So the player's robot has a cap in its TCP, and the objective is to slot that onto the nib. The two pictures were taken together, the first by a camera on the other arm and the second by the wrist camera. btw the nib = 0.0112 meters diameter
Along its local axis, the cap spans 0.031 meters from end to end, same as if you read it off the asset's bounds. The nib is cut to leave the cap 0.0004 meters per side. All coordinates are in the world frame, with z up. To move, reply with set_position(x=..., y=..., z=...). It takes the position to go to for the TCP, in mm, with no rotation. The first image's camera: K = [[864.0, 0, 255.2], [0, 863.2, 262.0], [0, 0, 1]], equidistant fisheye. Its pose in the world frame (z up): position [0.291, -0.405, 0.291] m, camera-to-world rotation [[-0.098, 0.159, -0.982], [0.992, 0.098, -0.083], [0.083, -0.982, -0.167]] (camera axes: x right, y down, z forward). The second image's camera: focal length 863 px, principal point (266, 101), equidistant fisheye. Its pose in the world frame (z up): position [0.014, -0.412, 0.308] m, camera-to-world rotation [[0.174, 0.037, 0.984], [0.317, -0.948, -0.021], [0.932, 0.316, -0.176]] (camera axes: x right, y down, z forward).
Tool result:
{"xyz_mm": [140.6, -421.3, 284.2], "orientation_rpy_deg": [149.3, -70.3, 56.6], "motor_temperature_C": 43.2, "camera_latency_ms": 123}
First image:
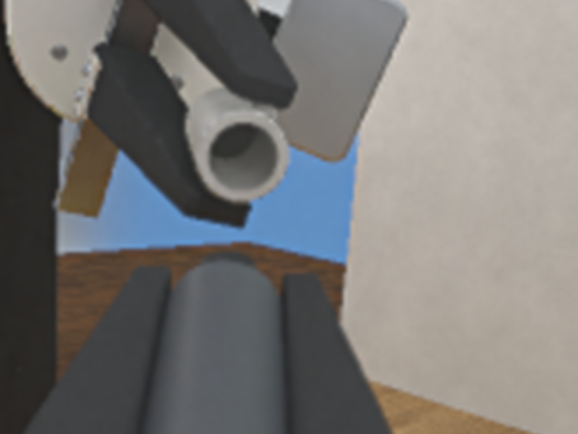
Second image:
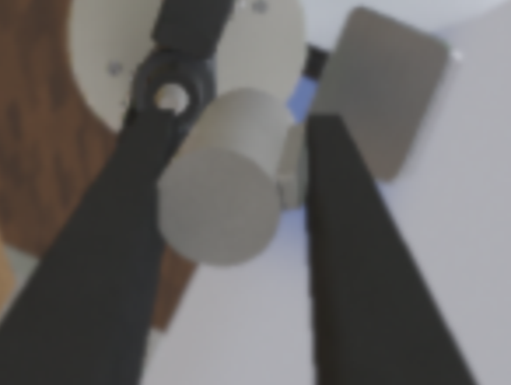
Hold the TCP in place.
set_position(x=140.6, y=-421.3, z=284.2)
